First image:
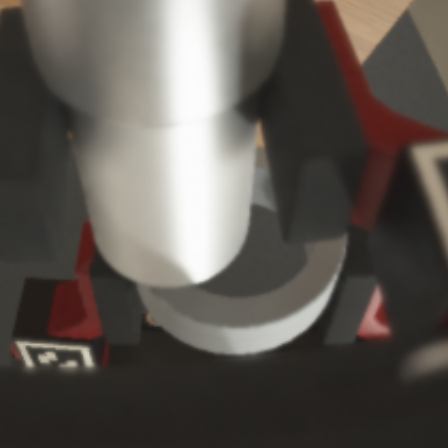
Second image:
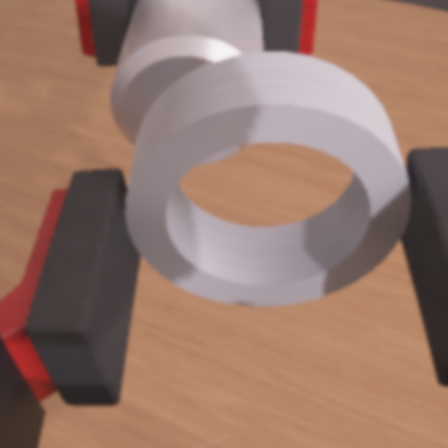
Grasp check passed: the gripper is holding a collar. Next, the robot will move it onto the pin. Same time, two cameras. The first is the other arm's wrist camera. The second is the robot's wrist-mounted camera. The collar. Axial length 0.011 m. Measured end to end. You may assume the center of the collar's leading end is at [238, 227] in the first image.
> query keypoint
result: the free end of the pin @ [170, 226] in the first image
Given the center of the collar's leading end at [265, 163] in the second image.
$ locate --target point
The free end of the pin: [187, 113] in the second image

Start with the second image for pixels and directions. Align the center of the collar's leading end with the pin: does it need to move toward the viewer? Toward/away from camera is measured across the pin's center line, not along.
Yes
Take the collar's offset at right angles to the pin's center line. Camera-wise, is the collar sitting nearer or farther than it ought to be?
farther
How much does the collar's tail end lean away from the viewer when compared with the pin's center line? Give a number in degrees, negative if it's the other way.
1
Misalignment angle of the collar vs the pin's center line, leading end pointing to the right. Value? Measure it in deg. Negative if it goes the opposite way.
0
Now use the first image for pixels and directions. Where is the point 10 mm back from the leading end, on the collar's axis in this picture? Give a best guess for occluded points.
[235, 257]
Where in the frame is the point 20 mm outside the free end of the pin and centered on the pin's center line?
[174, 287]
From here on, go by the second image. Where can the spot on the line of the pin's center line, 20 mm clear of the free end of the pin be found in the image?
[178, 211]
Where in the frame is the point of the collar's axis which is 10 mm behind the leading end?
[268, 215]
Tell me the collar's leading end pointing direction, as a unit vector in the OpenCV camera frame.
[0.00, -0.71, 0.70]
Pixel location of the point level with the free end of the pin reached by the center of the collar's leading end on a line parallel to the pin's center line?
[263, 132]
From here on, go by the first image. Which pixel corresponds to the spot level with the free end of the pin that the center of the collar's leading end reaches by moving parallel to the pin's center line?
[240, 202]
